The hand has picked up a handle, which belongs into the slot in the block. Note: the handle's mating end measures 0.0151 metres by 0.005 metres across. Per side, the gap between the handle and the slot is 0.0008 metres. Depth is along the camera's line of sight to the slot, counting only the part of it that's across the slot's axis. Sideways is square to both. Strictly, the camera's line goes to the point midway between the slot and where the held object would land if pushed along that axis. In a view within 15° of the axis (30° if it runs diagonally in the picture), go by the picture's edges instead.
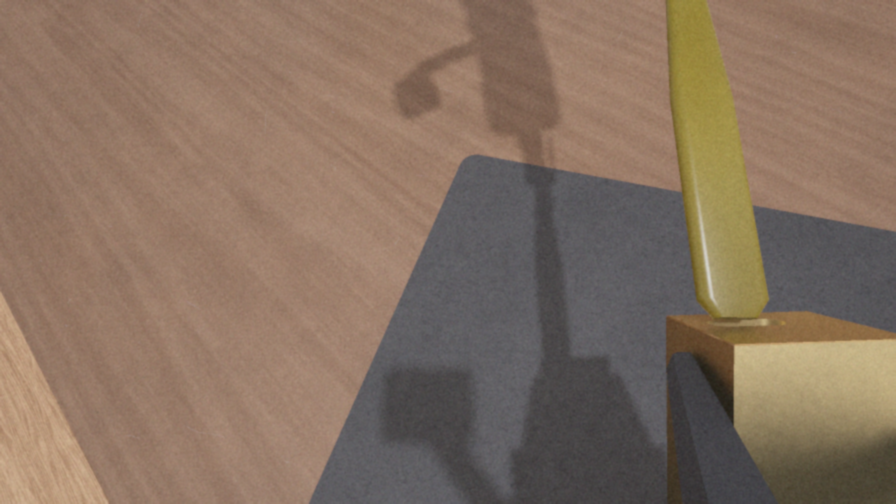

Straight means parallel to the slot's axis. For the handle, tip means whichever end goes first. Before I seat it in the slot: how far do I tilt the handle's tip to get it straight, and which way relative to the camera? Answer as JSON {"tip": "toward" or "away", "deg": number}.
{"tip": "away", "deg": 20}
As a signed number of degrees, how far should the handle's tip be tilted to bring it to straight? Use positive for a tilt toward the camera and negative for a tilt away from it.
-20°
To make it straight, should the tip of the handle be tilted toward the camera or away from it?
The tip should be tilted 20° away from the camera.
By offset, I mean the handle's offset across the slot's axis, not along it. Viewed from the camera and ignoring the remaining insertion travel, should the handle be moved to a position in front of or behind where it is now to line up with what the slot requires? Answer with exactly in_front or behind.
behind
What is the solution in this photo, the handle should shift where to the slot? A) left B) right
B
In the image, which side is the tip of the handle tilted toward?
Right
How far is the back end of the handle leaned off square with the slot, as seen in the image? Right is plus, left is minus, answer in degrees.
-8°
